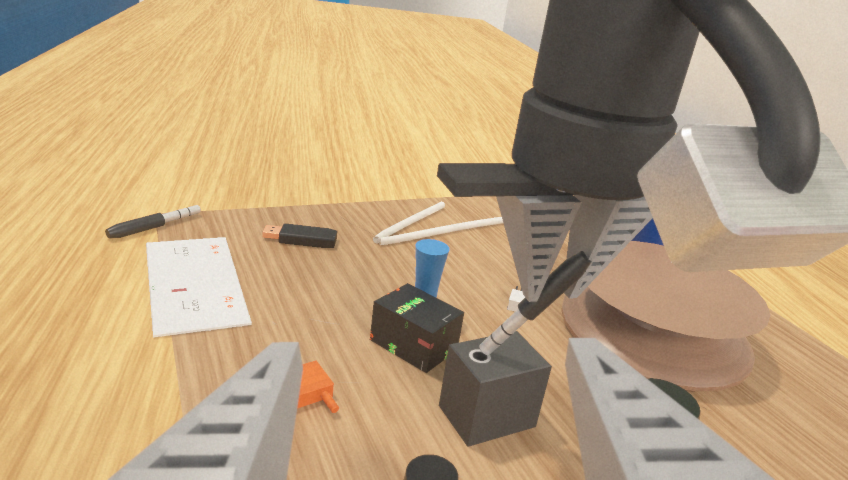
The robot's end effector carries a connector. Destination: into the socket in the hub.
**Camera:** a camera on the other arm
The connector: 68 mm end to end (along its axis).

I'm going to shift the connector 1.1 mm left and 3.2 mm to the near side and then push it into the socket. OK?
No. Swing the connector's top 30° left and 3° to the far side, pivoting on its bottom. Then make that move, and push it straight in.

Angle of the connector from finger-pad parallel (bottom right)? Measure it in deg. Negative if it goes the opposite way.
-24

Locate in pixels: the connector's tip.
(483, 350)

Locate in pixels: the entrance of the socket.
(479, 356)

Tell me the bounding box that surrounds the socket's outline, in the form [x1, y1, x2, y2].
[472, 351, 487, 361]

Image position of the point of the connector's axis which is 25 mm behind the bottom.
(518, 318)

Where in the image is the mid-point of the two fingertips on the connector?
(550, 296)

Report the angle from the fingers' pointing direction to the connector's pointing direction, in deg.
29°

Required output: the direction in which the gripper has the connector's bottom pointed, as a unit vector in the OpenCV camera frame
[-0.59, 0.66, 0.47]

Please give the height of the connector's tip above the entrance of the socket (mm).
1.3 mm

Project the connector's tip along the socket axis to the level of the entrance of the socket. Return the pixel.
(483, 352)

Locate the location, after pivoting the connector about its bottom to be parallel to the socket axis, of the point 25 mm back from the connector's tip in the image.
(492, 305)
